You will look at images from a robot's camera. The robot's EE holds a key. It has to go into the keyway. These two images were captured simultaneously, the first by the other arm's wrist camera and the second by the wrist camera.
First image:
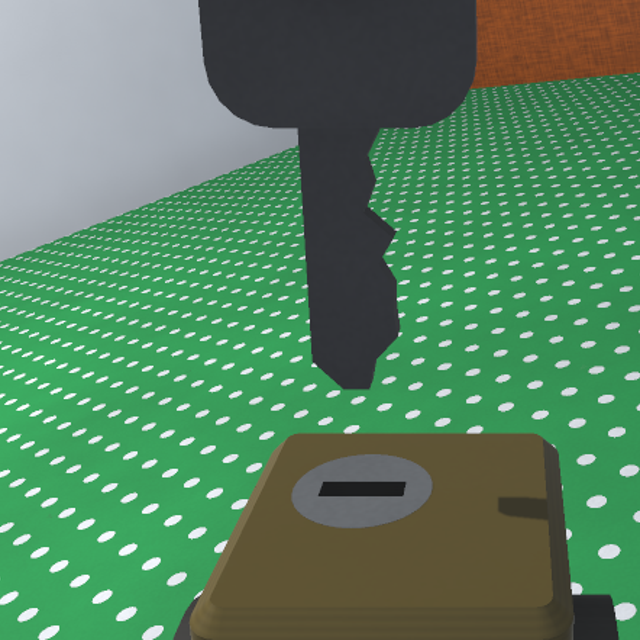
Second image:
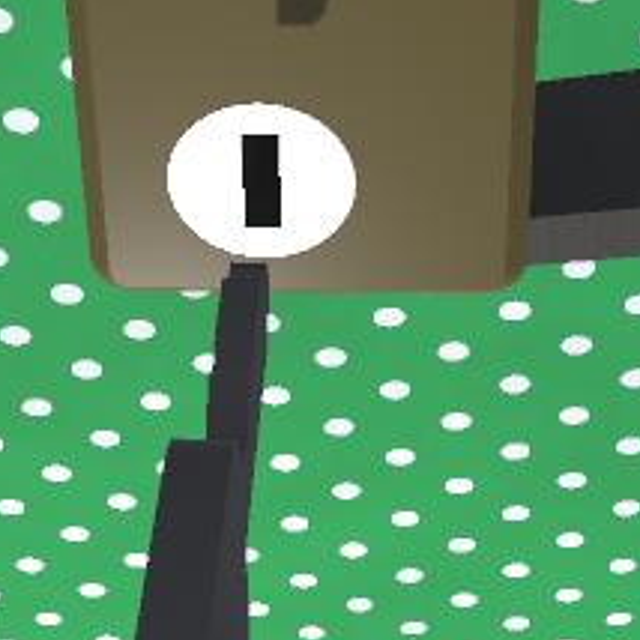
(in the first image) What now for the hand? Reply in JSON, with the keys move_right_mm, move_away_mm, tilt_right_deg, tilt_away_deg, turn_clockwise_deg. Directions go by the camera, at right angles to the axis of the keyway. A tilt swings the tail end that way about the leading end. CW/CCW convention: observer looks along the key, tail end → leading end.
{"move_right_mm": -0.1, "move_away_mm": 0.0, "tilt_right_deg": 0, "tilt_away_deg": 0, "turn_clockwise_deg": 0}
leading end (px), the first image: (358, 384)
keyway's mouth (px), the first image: (362, 488)
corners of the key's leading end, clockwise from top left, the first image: (348, 378), (373, 378), (369, 389), (343, 389)
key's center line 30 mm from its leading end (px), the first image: (344, 83)
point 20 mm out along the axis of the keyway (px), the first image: (353, 308)
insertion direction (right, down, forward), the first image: [0.00, 0.96, 0.28]
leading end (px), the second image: (250, 276)
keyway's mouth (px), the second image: (261, 181)
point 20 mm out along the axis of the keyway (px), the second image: (242, 352)
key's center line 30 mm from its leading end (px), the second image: (209, 597)
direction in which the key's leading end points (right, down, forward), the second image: [0.03, -0.51, 0.86]
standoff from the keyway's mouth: 11.9 mm
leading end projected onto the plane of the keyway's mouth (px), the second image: (261, 180)
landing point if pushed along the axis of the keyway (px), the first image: (364, 488)
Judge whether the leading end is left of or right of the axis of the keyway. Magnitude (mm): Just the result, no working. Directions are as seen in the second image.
0.0 mm
